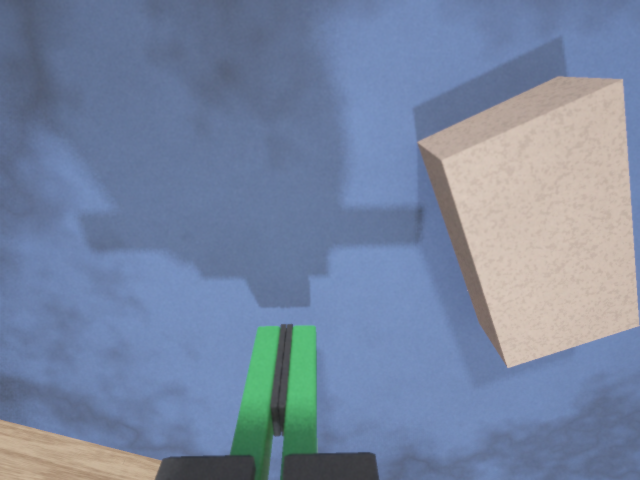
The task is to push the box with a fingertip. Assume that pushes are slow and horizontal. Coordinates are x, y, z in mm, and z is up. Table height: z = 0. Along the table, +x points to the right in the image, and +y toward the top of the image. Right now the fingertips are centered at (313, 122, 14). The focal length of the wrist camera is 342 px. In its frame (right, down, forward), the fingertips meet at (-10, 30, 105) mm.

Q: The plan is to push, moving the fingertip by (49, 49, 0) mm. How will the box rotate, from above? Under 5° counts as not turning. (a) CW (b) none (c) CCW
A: a
